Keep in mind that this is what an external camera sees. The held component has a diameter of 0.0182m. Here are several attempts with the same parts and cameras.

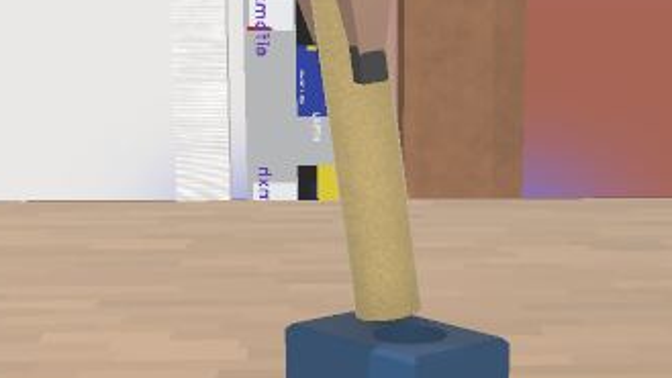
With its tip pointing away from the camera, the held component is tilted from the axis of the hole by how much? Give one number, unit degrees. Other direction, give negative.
3
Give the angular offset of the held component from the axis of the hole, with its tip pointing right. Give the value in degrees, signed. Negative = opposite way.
8
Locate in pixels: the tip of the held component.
(388, 311)
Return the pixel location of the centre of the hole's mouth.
(409, 334)
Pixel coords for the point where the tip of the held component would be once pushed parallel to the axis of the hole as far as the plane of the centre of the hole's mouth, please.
(388, 321)

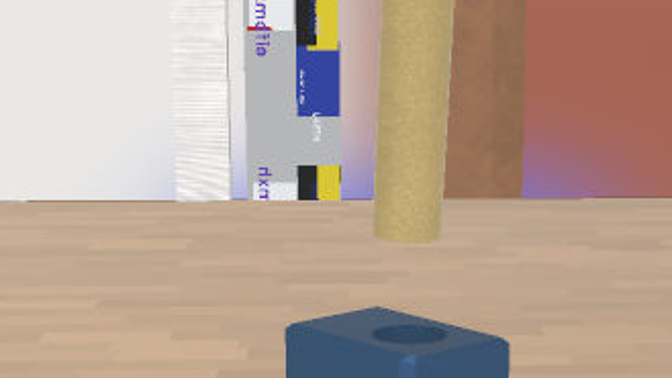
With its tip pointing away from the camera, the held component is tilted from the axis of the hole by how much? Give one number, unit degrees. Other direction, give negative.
7
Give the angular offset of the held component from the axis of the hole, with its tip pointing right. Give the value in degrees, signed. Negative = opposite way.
-2
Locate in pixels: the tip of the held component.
(406, 233)
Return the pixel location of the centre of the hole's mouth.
(409, 334)
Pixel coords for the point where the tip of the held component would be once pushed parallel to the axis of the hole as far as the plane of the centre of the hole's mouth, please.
(406, 335)

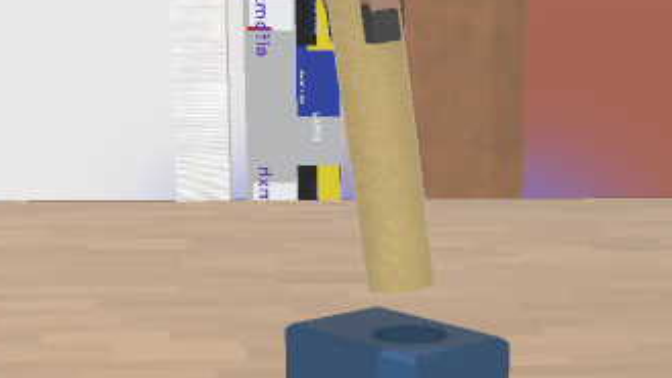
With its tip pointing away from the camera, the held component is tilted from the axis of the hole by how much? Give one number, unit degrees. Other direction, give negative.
1
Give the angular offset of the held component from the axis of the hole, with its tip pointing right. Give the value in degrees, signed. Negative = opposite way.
8
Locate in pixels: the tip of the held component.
(401, 284)
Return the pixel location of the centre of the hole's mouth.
(409, 334)
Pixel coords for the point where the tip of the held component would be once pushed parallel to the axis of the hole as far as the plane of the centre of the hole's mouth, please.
(401, 333)

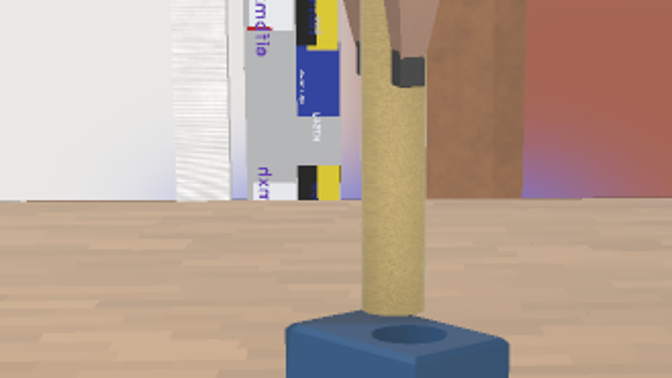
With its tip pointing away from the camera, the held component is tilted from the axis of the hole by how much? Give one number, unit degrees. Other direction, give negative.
0
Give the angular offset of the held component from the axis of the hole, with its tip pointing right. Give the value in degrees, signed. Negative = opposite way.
0
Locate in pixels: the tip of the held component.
(393, 308)
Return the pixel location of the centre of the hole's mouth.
(409, 334)
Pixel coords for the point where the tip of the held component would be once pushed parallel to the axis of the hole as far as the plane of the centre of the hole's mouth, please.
(393, 309)
